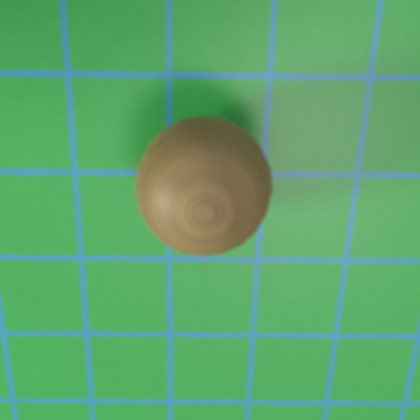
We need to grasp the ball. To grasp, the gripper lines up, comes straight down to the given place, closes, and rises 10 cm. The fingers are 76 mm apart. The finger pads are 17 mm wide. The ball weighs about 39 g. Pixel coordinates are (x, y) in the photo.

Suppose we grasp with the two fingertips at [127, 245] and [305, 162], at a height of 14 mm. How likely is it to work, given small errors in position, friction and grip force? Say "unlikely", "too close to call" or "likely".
likely
